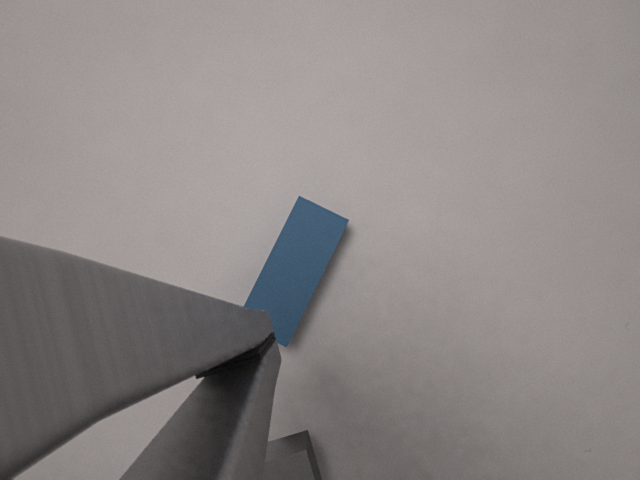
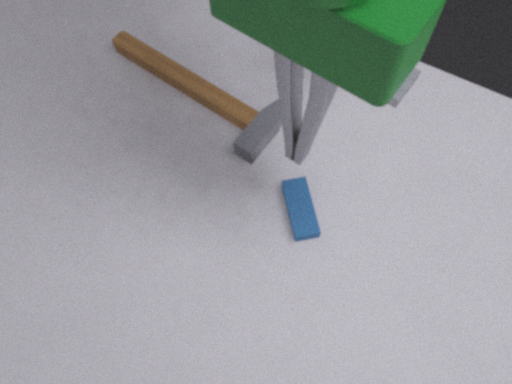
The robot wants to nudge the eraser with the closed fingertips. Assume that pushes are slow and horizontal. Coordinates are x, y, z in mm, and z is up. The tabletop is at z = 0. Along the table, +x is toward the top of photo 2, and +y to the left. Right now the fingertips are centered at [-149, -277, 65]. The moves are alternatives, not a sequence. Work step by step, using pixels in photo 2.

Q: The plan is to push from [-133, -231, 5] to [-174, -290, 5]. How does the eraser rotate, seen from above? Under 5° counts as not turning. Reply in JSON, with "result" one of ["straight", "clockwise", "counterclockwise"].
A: Center of mass: [300, 208]
Path: [241, 173] to [308, 214]
The line of the push goes through the center of mass.
The fingertip meets that side 46° from head-on, so it slides along it, and the force ends up left of the center of mass.
That turns it clockwise.
Answer: {"result": "clockwise"}

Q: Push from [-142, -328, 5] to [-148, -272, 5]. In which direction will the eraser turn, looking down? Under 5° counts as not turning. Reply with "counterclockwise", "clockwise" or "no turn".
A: Center of mass: [300, 208]
Path: [348, 180] to [286, 187]
Looking along the push, its line passes 22 mm right of the center of mass.
Pushing on the right turns it counterclockwise.
Answer: counterclockwise
